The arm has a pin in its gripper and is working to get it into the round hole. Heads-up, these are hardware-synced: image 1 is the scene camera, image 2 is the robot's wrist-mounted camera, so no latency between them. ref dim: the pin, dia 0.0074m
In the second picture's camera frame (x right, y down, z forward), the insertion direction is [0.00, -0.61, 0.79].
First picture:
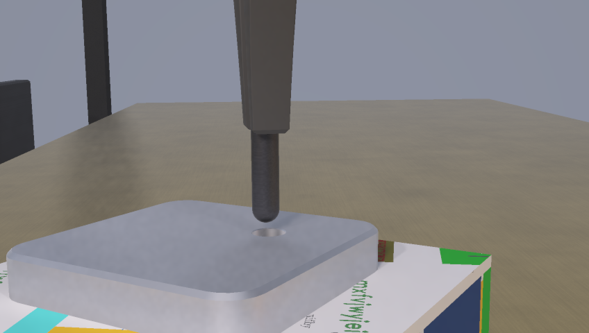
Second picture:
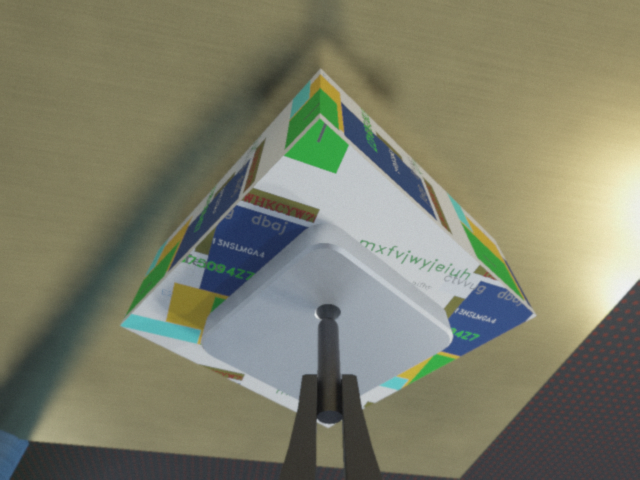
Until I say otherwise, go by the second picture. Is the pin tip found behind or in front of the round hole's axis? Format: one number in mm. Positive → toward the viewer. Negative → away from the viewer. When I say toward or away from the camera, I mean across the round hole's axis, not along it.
-0.7
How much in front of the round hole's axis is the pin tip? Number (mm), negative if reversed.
-0.7
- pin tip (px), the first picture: (265,222)
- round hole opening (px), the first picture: (268,232)
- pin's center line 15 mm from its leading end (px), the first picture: (265,167)
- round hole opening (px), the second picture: (327,312)
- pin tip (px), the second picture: (328,320)
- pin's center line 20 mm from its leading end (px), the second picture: (328,368)
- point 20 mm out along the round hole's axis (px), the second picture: (328,359)
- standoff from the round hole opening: 2.9 mm
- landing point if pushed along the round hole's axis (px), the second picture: (327,314)
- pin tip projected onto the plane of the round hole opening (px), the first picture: (266,232)
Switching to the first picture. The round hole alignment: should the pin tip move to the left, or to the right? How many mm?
0.7 mm right
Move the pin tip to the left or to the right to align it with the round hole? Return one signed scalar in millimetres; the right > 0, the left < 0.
+0.7
